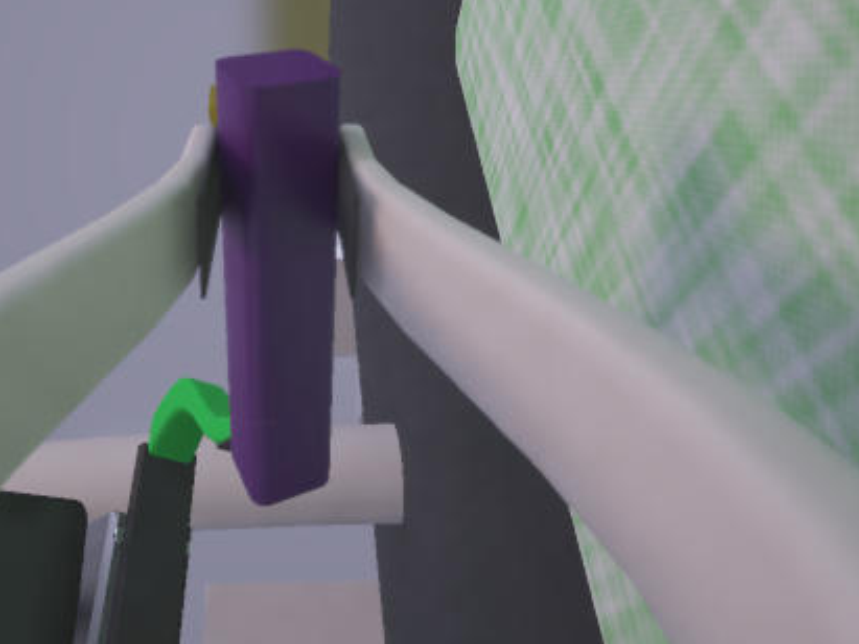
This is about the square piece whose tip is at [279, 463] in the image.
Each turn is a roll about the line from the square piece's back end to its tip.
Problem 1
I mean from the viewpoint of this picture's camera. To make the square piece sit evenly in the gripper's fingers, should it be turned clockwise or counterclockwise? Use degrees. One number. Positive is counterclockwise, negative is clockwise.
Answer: -22.3
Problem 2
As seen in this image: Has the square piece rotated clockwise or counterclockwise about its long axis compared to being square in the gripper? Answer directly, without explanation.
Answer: counterclockwise
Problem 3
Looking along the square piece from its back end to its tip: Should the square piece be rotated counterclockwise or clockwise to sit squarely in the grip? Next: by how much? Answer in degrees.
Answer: 22.3 degrees clockwise
